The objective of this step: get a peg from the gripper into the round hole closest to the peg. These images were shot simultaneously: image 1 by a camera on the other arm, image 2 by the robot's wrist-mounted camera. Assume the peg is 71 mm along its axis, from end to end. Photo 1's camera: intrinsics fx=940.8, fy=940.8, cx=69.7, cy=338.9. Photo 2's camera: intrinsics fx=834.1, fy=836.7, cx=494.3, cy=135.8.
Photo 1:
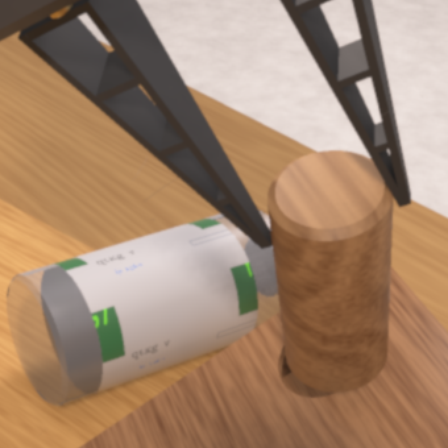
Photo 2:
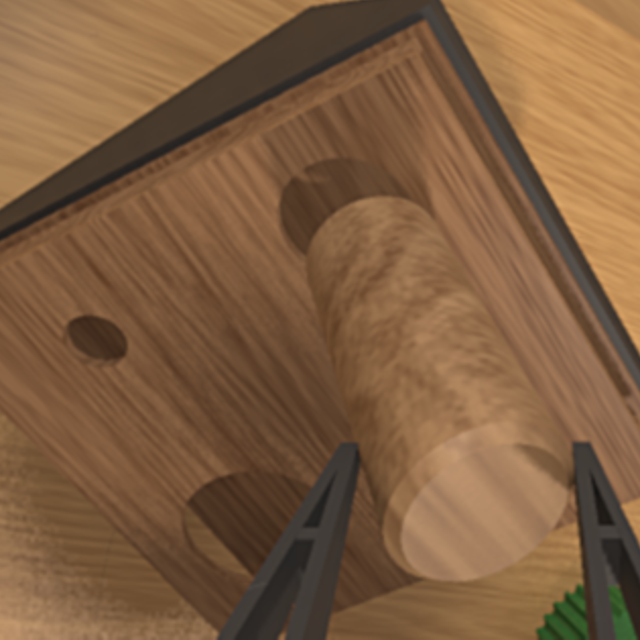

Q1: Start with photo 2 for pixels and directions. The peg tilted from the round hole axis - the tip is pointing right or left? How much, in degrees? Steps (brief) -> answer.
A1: Tip at (373, 253)
50 mm back along its center line: (443, 413)
If it were straight, that would be at (330, 423)
The difference has a component of 106.4 px right
At about 6.28 px/mm, that's 106.4 / 6.28 = 16.9 mm
Its back end leans asin(16.9 / 50) = 20° that way, so its tip points left
Answer: 20 degrees left
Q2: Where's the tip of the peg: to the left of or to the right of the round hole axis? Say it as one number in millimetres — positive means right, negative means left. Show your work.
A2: Tip at (373, 253), round hole at (347, 220)
Gap along the axis ≈ 5.6 mm
Pushed straight in, it lands at (376, 239)
Its miss has a component of 33.5 px right
Scale that way ≈ 4.65 px/mm
Offset = 33.5 / 4.65 = 7.2 mm
Answer: +7.2
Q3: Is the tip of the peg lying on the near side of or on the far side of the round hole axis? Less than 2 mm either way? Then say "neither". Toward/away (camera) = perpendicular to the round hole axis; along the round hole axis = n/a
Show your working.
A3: Photo 2: tip at (373, 253), round hole at (347, 220)
Photo 1: tip at (336, 353), round hole at (323, 354)
Let g be the gap along the axis, d the offset away from photo 2's camera, and s the offset to the right in photo 2
s ≈ 7.2 mm
In photo 2 it looks 4.9 mm out along the axis: 0.52 g + 0.86 d - 0.03 s = 4.9
In photo 1 it looks -1.7 mm out along the axis: 0.65 g - 0.52 d - 0.56 s = -1.7
Solving: g = 5.6 mm, d = 2.5 mm
Answer: Far side
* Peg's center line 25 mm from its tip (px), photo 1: (333, 303)
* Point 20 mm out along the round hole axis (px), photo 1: (296, 318)
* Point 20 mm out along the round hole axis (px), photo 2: (330, 272)
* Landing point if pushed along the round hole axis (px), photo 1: (343, 363)
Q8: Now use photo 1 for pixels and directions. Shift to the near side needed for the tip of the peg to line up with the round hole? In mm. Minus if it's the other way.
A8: -7.1
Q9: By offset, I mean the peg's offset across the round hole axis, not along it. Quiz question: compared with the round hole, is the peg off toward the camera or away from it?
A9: Toward it
